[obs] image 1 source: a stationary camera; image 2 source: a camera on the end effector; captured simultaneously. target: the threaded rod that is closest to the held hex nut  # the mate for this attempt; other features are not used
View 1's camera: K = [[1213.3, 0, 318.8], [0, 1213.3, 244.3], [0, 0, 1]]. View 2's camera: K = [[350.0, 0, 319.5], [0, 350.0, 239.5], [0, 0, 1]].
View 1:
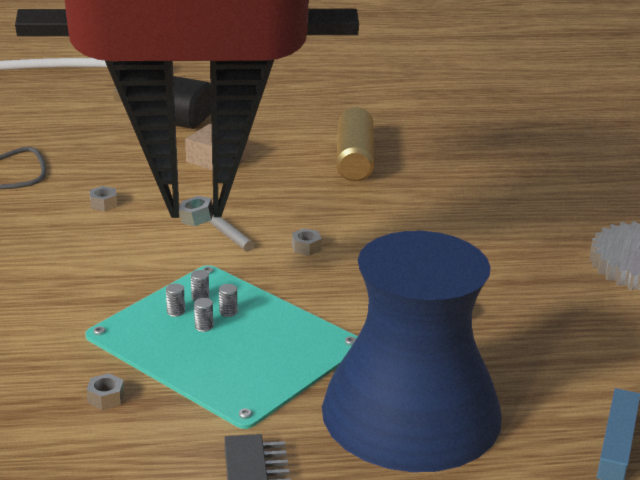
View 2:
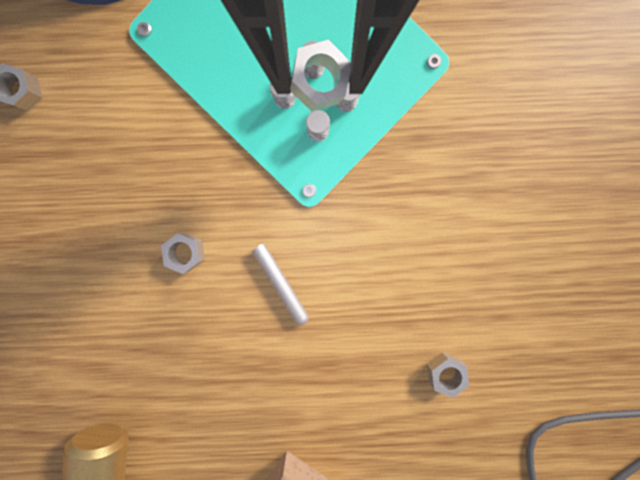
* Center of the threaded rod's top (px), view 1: x=199, y=274
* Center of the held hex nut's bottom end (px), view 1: x=198, y=218
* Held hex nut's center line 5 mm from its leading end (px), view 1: x=195, y=207
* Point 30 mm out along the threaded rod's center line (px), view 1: x=198, y=213
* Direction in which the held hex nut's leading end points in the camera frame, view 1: [0.17, 0.86, 0.48]
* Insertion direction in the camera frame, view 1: [-0.03, 0.86, 0.51]
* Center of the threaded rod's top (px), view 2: x=317, y=121
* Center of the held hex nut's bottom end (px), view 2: x=316, y=82
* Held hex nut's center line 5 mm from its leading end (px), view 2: x=320, y=75
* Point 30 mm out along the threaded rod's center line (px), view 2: x=317, y=86
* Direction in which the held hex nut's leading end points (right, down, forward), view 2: [-0.19, -0.09, 0.98]
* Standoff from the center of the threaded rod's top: 28.7 mm
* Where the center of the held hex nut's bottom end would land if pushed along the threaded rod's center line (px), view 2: x=317, y=117
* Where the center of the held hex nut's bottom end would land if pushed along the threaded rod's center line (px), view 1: x=199, y=275
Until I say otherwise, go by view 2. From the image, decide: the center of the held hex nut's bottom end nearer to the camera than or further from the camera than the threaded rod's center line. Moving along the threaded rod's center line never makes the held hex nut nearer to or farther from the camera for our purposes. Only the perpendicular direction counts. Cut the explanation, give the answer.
Further
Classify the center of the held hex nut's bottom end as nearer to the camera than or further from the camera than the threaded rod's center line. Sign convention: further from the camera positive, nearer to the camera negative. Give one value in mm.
1.5
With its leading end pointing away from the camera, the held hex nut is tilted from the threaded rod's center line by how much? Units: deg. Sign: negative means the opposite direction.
3
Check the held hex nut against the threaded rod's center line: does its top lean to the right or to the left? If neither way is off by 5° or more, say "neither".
Right
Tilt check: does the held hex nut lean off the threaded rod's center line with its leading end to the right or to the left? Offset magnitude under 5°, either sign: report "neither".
Left
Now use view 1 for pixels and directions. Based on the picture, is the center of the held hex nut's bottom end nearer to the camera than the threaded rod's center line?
Yes
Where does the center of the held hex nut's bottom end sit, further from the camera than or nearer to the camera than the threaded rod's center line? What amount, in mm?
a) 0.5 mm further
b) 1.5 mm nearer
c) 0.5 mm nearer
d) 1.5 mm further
b
